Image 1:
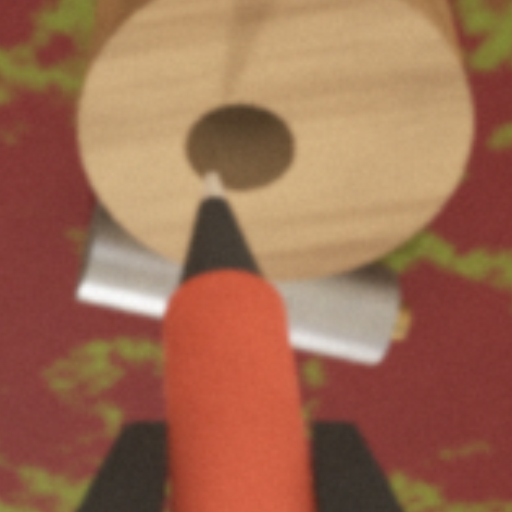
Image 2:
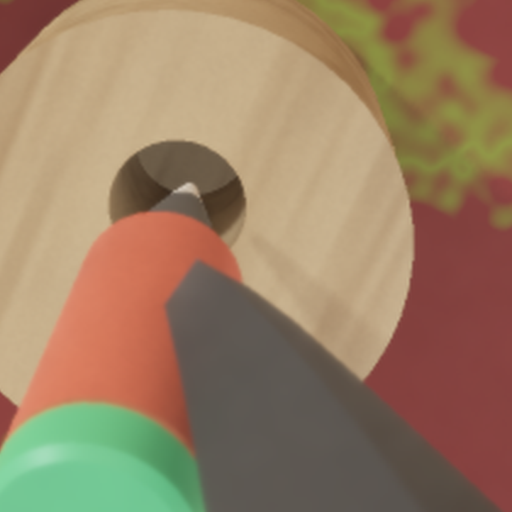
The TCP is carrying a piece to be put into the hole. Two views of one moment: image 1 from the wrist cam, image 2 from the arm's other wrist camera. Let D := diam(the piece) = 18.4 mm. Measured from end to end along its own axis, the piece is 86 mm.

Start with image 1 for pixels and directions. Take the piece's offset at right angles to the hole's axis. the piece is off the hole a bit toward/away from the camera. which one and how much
away, 1 mm

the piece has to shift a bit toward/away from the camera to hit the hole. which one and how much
toward, 1 mm

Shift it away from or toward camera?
Toward

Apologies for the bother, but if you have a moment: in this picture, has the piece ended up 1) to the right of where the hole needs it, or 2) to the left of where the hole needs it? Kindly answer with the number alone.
2

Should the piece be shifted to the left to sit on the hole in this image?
No

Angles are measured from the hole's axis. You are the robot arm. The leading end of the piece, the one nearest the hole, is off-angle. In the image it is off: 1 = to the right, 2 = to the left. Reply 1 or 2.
2
